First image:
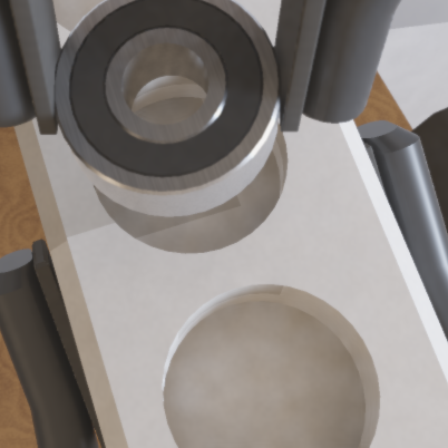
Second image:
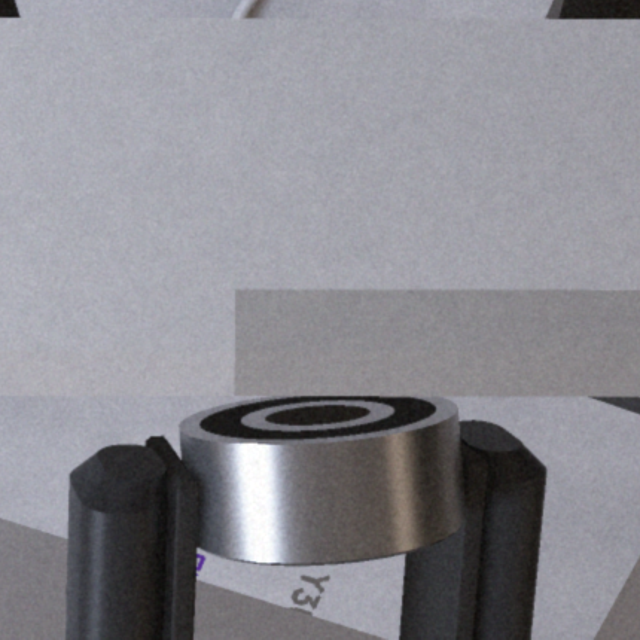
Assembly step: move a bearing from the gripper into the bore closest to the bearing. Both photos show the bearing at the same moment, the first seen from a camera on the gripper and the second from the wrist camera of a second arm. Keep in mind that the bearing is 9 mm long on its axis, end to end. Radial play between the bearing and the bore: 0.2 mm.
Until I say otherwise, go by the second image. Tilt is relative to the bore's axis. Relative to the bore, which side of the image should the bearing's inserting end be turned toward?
Right
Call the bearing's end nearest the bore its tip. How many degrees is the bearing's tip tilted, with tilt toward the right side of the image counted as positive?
-5°
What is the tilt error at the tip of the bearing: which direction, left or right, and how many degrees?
Left, 5°
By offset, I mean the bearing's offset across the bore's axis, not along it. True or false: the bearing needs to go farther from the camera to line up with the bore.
False
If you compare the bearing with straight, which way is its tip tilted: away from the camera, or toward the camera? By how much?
Away from the camera, 2 degrees
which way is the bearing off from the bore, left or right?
right
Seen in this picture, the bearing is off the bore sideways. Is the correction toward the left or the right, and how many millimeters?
Toward the left, 2 mm
